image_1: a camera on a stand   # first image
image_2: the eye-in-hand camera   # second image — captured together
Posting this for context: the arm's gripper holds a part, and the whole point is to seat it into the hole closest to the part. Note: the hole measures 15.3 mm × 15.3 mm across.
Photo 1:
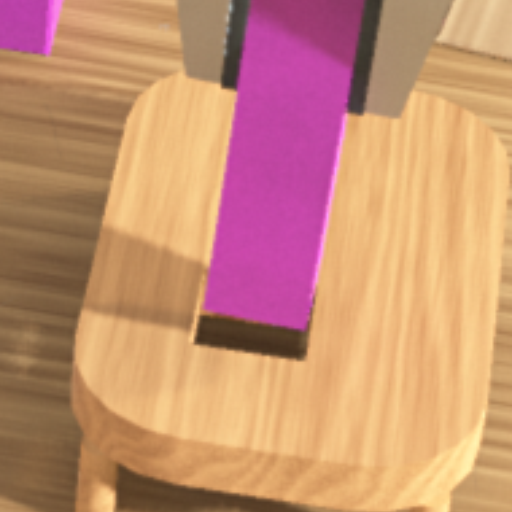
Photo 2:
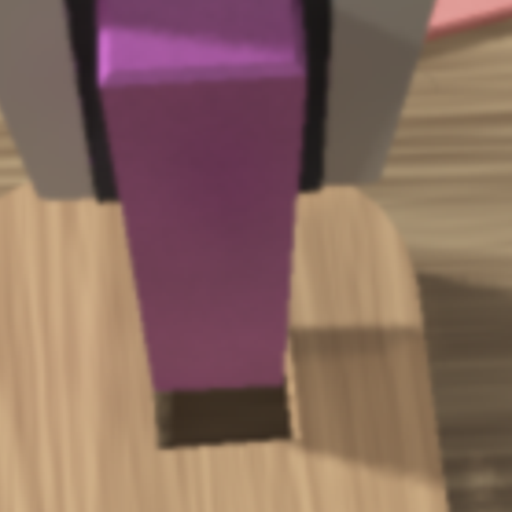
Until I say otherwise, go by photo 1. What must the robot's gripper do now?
Swing the part's upper end 2° to the far side, pivoting on its bottom. Roll it 2° counterclockwise, as seen from its upper end. Move the part 3 mm to the far side. Then push it straight in.
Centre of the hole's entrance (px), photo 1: [254, 315]
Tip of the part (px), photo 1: [261, 289]
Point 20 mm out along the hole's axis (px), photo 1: [268, 197]
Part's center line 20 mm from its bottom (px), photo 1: [281, 173]
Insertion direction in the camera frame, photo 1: [-0.07, 0.80, 0.59]
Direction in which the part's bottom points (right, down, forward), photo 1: [-0.10, 0.77, 0.63]
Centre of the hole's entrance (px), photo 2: [222, 377]
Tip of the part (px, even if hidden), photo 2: [215, 330]
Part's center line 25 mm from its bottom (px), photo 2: [210, 222]
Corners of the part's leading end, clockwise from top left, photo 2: [156, 281], [269, 275], [276, 381], [159, 386]
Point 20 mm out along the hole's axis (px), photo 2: [226, 310]
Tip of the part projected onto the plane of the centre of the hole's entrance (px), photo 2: [214, 352]
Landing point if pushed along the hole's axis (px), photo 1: [256, 330]

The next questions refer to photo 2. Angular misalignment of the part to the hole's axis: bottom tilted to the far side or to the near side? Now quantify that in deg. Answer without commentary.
2° to the near side
